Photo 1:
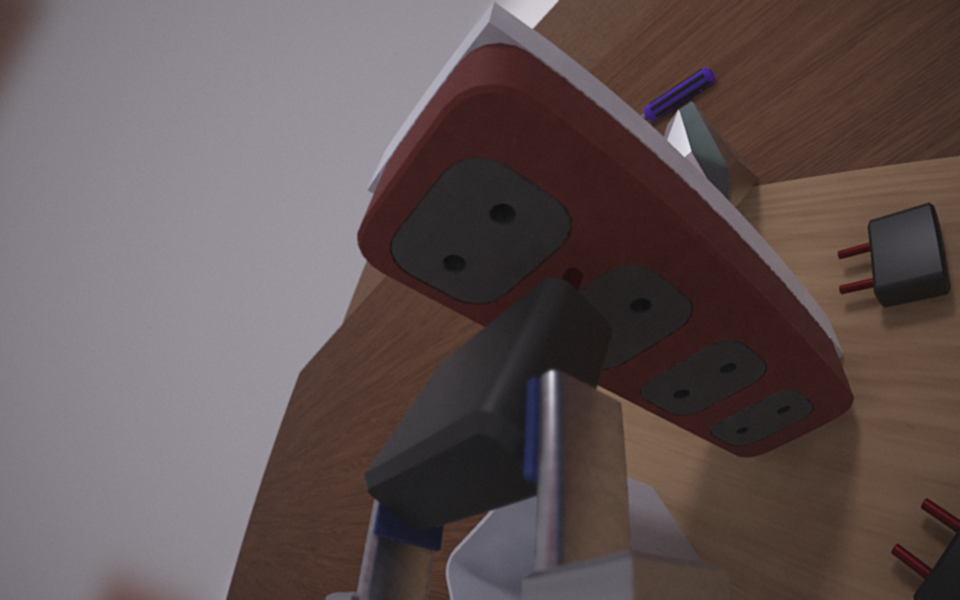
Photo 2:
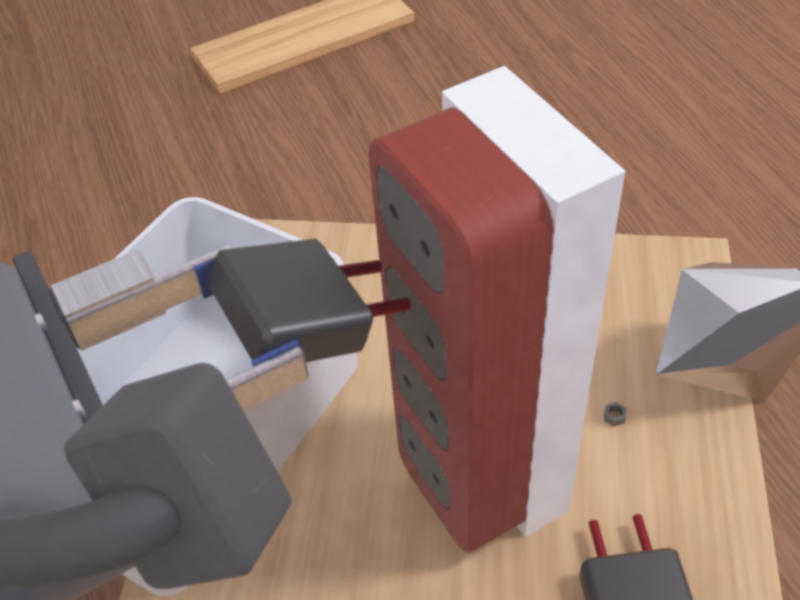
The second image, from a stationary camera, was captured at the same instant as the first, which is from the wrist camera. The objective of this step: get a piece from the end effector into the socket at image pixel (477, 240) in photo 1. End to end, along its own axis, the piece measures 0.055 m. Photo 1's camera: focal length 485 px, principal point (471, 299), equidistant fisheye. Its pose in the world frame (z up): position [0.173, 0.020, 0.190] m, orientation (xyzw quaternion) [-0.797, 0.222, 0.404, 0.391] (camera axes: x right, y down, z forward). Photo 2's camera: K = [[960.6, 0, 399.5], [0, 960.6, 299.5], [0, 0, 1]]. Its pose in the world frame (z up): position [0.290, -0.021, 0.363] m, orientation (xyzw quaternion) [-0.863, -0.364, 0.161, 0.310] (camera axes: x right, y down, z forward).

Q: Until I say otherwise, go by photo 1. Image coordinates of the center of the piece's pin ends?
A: (545, 297)
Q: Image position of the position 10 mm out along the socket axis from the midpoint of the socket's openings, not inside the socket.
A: (473, 270)
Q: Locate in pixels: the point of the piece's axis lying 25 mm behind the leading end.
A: (509, 367)
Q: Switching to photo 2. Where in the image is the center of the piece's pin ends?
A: (393, 284)
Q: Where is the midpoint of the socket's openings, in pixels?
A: (409, 230)
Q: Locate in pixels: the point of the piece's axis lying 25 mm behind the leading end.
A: (324, 295)
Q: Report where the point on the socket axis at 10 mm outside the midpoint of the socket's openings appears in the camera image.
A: (380, 243)
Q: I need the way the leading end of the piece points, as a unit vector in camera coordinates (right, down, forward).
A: [0.84, -0.14, 0.53]
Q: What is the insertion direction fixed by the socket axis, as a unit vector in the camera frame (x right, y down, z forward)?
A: [0.86, -0.41, 0.30]
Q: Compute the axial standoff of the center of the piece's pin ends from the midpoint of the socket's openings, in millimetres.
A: 7.9
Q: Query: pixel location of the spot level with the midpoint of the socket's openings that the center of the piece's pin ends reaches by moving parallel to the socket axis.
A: (415, 274)
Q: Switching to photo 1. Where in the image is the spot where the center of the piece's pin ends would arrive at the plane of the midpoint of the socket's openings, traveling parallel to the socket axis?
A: (545, 273)
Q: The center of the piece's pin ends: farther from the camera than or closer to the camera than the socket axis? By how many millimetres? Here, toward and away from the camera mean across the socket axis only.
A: 9.3 mm farther
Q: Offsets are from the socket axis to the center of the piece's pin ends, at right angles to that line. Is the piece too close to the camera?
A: No.
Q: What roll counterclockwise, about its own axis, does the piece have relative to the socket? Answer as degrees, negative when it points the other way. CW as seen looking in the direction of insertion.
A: 0
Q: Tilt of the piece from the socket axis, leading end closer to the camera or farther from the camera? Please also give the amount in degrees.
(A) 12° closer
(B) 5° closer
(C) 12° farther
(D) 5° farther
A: C
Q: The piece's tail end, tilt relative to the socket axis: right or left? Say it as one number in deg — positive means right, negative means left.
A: -17
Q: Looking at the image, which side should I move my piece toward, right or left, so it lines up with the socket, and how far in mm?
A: Left, 16.1 mm
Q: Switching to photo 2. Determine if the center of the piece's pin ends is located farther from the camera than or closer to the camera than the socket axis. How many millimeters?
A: 12.9 mm farther
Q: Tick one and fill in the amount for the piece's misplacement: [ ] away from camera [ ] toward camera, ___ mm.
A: Away from camera, 12.9 mm
